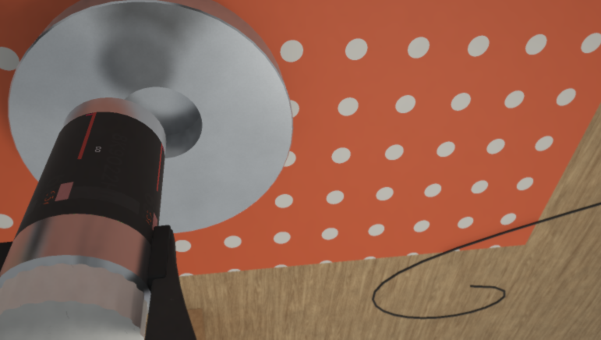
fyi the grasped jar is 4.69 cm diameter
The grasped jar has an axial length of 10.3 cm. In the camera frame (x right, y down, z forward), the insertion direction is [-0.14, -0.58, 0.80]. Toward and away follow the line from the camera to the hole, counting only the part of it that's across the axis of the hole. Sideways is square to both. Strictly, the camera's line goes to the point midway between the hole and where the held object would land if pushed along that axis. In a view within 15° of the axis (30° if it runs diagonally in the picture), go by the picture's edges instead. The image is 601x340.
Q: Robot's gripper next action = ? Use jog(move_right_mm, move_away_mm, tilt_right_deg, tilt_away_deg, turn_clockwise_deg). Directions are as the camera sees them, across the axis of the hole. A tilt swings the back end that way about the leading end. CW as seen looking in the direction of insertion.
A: jog(20.1, 13.3, -1, -2, 0)
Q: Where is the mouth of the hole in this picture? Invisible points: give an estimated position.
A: [159, 124]
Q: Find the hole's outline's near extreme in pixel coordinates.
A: [168, 88]
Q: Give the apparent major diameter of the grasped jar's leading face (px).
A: 95 px
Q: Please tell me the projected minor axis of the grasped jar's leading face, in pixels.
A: 71 px
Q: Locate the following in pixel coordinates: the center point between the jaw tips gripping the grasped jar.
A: [89, 243]
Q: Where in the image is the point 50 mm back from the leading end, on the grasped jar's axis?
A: [97, 213]
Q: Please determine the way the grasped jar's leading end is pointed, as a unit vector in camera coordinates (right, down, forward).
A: [-0.14, -0.62, 0.77]
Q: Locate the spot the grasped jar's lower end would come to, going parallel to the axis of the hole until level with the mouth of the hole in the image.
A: [128, 96]
